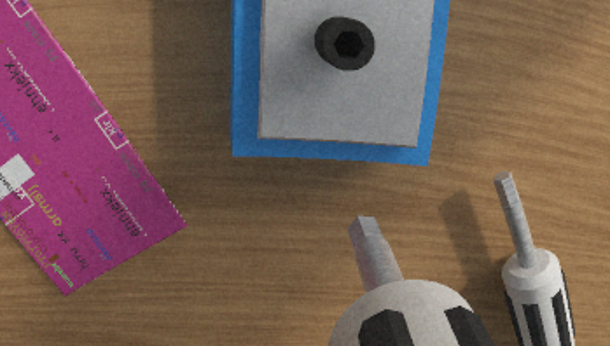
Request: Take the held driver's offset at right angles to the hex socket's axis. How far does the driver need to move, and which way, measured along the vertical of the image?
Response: 34.3 mm toward the top

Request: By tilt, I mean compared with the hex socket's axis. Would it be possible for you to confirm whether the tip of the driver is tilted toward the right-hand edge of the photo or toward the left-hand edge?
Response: It is tilted toward the right-hand edge.

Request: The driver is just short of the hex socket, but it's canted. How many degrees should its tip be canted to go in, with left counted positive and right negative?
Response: +5°
